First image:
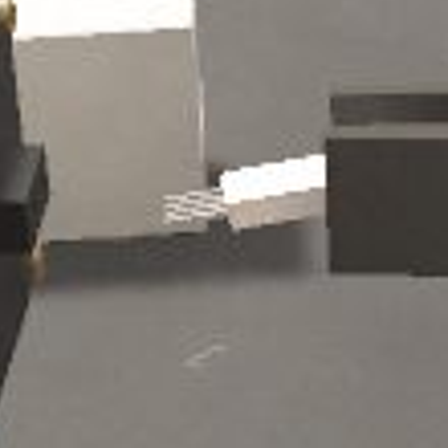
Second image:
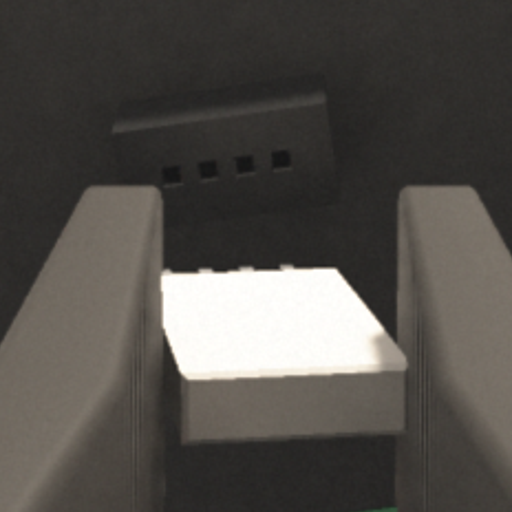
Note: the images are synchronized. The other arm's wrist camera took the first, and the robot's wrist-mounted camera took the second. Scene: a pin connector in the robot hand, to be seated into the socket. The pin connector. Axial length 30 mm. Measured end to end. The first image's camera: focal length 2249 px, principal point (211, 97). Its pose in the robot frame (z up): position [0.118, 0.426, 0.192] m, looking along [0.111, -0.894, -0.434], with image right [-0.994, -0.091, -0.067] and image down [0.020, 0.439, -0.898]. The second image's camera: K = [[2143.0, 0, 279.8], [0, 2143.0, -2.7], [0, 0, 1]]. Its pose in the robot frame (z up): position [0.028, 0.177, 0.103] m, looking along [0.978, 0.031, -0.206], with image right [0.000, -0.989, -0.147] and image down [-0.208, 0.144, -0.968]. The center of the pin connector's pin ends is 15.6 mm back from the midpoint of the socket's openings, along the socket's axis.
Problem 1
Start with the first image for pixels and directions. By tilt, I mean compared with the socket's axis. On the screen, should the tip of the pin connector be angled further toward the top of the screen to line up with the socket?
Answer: Yes
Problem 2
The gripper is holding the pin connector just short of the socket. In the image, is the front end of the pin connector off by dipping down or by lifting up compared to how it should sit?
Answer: down
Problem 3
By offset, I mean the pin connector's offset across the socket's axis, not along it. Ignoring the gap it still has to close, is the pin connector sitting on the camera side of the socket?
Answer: No
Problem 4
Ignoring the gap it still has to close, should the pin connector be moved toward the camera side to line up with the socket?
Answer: Yes
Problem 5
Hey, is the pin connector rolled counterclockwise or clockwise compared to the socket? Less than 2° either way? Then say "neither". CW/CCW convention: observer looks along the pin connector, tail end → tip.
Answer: Clockwise
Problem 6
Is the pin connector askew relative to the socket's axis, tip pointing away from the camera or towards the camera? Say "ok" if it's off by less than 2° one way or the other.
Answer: Towards
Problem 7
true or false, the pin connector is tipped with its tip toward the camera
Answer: true
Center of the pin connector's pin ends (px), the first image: (165, 213)
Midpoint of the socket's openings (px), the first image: (38, 198)
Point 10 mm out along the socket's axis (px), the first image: (118, 197)
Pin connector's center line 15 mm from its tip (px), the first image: (285, 190)
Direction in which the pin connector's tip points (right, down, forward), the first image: [-0.98, 0.18, 0.01]
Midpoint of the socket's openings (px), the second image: (226, 168)
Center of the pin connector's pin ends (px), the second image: (225, 274)
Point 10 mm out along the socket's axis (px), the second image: (222, 212)
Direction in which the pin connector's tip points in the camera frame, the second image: [-0.14, -0.08, 0.99]
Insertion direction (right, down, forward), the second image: [0.00, -0.21, 0.98]
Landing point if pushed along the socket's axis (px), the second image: (231, 199)
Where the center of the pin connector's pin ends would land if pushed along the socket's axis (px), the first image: (39, 214)
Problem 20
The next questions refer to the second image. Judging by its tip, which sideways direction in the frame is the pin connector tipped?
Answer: Left
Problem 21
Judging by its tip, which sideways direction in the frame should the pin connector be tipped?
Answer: Right
